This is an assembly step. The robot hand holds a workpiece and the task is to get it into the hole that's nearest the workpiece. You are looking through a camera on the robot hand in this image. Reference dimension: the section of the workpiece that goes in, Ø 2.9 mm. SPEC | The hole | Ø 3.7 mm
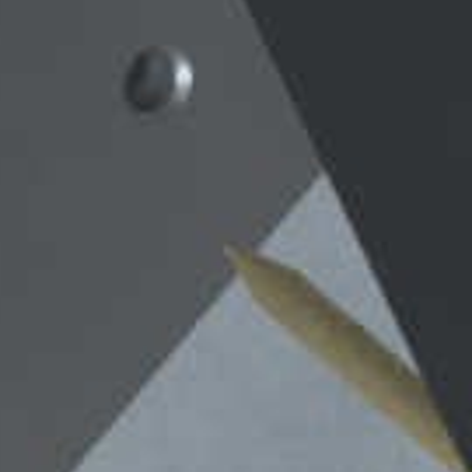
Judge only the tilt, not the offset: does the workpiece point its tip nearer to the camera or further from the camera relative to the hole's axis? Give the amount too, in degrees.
nearer, 13°

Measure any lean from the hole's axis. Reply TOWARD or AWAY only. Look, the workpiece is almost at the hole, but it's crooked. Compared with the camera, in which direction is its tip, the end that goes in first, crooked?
TOWARD

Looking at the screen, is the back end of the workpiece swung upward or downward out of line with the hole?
downward
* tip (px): [225, 244]
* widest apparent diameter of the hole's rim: 65 px
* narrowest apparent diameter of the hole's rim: 50 px
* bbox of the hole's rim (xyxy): [130, 51, 183, 115]
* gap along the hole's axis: 10 mm
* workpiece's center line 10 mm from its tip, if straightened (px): [344, 305]
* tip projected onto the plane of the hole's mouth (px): [116, 187]
